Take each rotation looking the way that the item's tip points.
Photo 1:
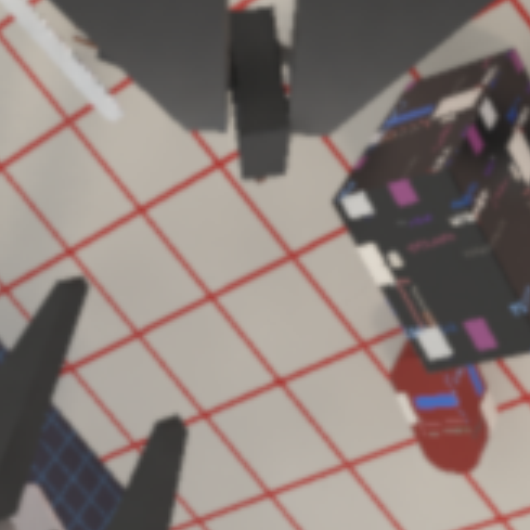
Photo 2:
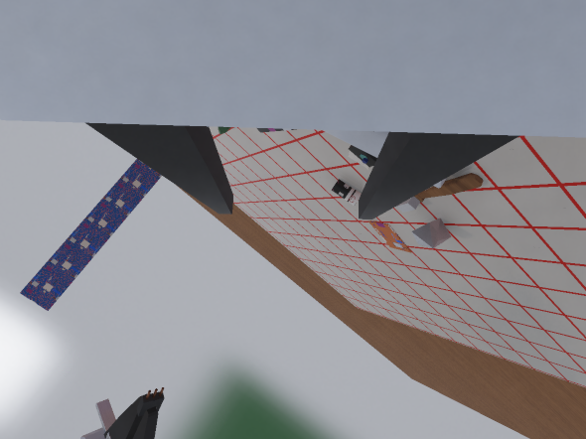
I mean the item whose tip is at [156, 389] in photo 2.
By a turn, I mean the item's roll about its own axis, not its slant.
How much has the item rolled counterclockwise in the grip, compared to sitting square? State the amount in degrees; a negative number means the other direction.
9
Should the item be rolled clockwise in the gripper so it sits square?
Yes
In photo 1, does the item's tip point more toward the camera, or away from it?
Away
